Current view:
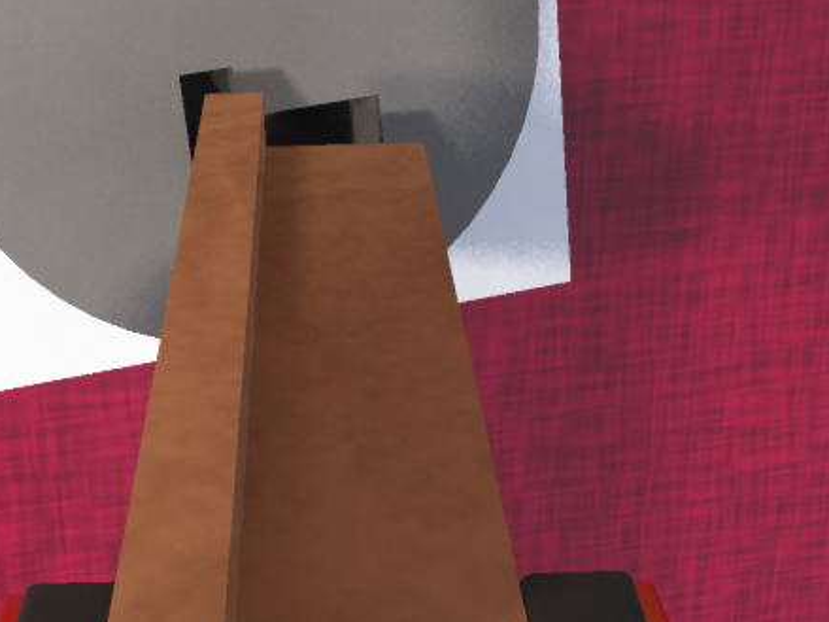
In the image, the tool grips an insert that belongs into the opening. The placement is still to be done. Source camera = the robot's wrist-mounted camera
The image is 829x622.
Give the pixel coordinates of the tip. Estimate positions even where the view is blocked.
(317, 192)
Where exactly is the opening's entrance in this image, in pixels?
(288, 154)
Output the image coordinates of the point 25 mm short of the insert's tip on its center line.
(319, 260)
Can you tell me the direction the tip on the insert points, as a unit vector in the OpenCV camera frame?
[0.01, -0.43, 0.90]
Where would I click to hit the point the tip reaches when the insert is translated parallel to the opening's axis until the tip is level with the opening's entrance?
(288, 155)
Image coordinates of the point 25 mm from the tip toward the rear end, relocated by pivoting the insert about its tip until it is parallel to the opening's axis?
(356, 242)
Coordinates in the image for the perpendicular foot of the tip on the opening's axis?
(317, 191)
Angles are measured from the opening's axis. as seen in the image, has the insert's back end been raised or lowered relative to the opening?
it's been lowered.
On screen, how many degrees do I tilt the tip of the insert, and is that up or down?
6°, down
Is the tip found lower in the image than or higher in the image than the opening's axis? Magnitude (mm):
0.0 mm
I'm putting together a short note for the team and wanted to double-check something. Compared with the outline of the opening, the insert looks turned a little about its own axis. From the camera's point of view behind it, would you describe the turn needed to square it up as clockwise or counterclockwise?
Counterclockwise
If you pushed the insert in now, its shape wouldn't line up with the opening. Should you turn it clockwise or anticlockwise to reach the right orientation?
Turn it anticlockwise.
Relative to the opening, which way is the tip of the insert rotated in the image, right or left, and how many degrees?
Right, 12 degrees
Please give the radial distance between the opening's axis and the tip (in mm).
0.0
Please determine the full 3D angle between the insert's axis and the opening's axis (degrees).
13
